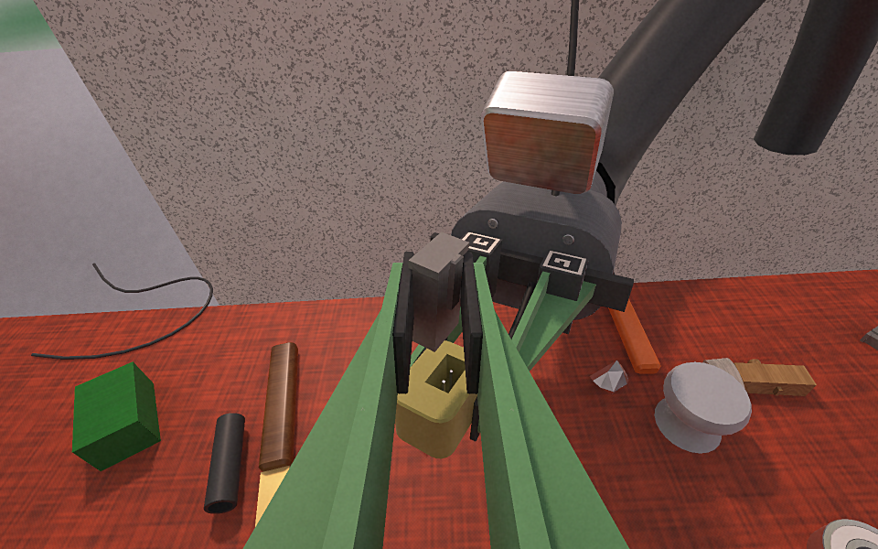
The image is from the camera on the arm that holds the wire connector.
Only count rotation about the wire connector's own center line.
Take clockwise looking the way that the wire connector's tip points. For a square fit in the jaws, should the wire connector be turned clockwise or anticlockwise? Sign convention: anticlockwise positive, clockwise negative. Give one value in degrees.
+32

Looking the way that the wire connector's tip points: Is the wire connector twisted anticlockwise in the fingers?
No
